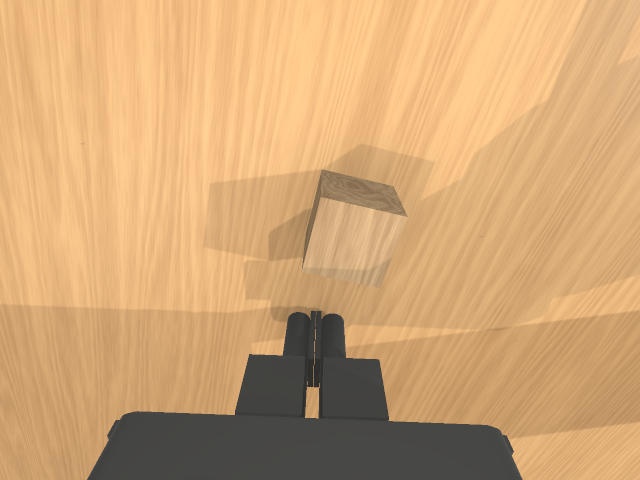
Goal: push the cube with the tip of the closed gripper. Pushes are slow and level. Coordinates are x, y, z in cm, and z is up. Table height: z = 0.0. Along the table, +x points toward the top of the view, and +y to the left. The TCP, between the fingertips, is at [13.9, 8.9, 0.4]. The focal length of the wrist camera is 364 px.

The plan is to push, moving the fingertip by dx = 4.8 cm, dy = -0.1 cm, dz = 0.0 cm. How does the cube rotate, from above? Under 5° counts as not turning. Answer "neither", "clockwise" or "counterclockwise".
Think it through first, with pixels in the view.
The push goes from [315, 324] to [317, 232].
In the view, it goes mostly up.
The center of mass is at [350, 226]. Projected to the push's height, it's at [348, 215].
The push's line passes left of the center of mass.
Pushing up, left of the center of mass, turns it clockwise.
Answer: clockwise
